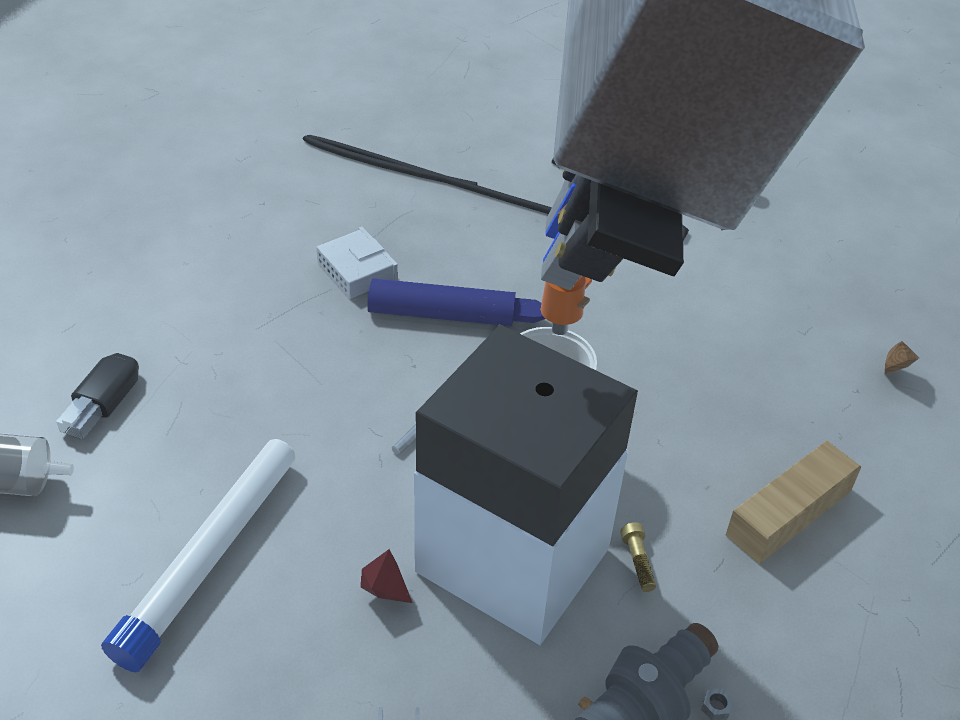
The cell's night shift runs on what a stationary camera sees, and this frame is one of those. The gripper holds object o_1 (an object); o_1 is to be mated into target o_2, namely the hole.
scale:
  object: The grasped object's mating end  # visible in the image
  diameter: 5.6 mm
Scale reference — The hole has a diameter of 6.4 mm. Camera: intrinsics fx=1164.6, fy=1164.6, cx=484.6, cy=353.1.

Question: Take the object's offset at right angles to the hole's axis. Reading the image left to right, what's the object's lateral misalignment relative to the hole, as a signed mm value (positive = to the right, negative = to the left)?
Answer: +2.8 mm

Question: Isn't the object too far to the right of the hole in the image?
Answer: Yes

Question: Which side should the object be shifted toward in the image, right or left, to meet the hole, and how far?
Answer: Left, 2.8 mm

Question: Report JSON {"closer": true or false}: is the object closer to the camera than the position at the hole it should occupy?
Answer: {"closer": false}

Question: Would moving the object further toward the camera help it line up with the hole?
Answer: Yes
